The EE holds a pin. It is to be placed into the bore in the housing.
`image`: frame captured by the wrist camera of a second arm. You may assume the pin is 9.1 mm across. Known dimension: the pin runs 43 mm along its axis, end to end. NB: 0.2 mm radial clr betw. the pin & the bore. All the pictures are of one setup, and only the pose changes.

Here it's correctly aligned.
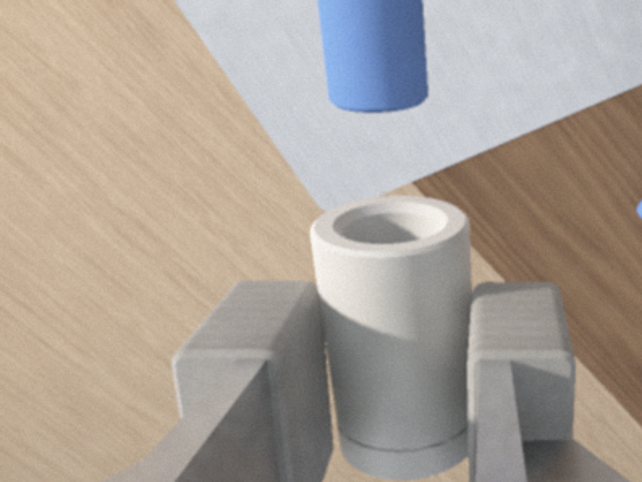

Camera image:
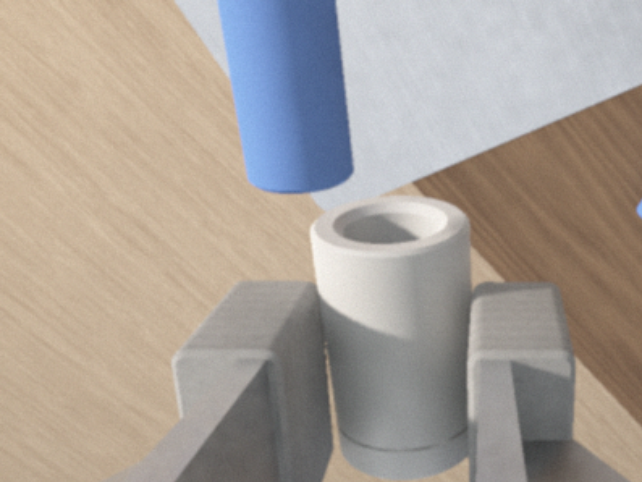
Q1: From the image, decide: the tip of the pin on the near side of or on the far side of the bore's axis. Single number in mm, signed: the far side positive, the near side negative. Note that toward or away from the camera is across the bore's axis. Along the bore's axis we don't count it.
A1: -7
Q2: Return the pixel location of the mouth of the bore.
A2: (390, 221)
